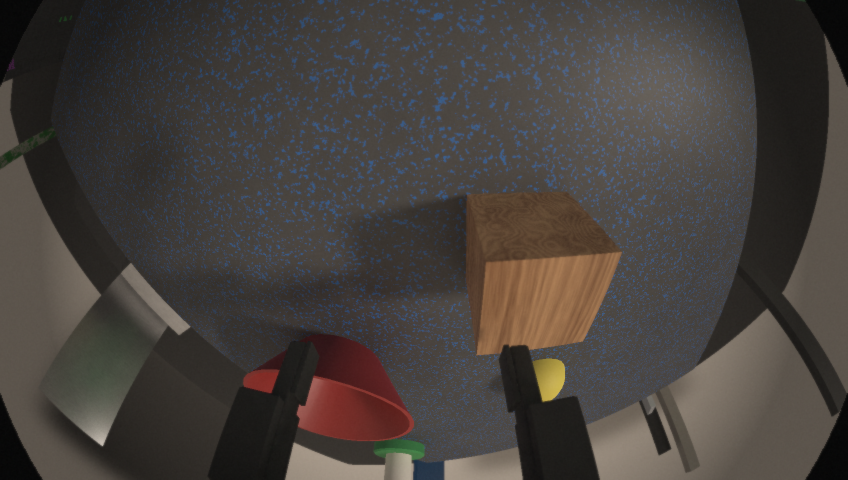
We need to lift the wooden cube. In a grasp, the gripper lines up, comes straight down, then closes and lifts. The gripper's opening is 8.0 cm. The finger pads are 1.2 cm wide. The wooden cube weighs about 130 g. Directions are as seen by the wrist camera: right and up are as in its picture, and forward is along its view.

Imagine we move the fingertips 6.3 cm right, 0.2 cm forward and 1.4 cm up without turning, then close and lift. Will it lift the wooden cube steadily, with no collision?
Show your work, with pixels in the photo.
Open fingertips: [462, 320] and [619, 307]
Their height above the table: 6.3 cm
Way in: clear.
Between the pads: nothing. They close 0.3 cm short of it.
Answer: No

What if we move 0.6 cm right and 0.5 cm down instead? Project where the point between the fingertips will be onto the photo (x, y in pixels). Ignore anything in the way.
[421, 364]

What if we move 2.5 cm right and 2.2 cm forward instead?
[459, 336]
